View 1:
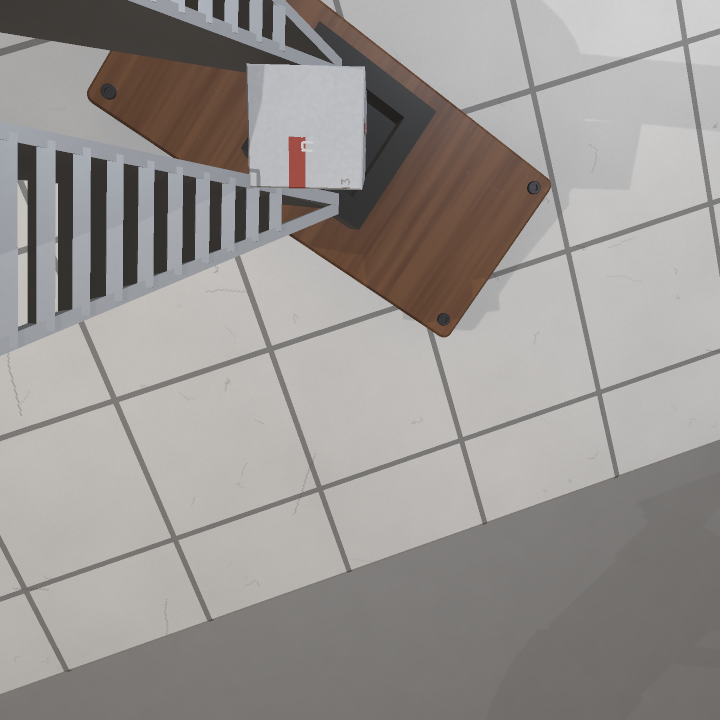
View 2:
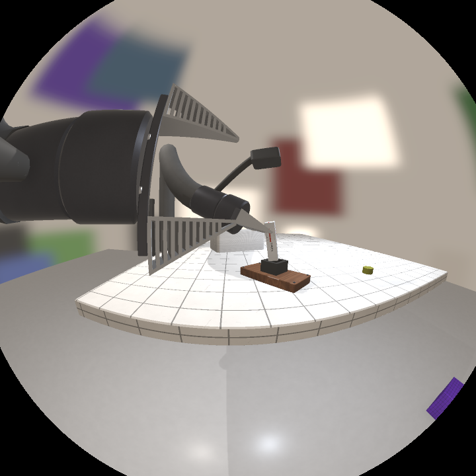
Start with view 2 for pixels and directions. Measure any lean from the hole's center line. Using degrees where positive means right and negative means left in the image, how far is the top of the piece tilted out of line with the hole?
-8.4°

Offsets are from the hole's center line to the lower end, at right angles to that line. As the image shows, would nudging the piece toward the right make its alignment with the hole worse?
No

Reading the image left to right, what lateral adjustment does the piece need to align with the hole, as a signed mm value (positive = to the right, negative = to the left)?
+3 mm

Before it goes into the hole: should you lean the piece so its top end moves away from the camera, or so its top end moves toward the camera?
away

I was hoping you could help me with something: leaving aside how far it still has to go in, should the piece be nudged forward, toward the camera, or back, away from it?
back

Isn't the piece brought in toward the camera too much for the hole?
Yes

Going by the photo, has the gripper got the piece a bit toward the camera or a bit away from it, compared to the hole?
A bit toward the camera, 3 mm.

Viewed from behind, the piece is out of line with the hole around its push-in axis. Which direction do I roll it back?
Clockwise

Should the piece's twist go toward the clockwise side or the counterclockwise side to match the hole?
clockwise
